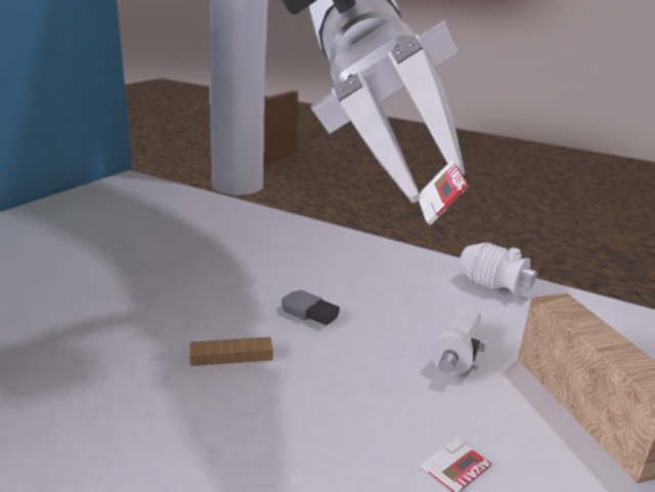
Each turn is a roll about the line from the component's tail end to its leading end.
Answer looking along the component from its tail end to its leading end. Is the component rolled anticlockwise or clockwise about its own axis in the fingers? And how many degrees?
18 degrees clockwise

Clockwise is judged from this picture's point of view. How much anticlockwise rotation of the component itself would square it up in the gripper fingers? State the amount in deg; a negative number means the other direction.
-18

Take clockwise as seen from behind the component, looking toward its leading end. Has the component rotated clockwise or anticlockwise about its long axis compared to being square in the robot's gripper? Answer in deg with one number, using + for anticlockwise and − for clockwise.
-18
